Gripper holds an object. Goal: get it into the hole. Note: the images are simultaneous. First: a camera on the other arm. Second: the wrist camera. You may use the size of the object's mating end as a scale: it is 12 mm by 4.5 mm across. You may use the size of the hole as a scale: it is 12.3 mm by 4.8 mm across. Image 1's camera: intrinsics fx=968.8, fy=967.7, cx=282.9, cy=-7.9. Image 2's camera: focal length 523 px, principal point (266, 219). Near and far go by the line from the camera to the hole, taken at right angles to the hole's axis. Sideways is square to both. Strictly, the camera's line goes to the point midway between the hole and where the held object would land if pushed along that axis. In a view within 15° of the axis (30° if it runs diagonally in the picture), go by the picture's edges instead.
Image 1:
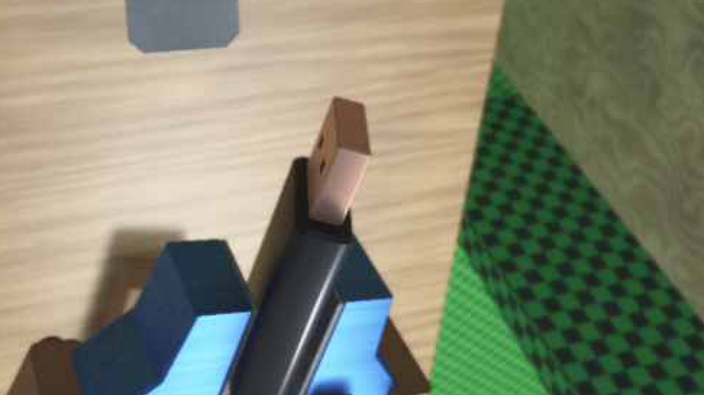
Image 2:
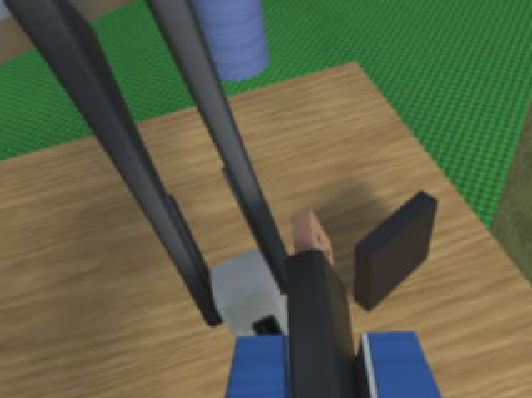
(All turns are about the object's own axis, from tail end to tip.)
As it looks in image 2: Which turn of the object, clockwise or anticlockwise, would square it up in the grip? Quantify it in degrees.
23.4° clockwise
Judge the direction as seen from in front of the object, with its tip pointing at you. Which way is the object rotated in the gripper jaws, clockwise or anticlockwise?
clockwise
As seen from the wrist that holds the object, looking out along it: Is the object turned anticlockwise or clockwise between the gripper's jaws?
anticlockwise
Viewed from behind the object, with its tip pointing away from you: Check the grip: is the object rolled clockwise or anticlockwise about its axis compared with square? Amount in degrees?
23.4° anticlockwise
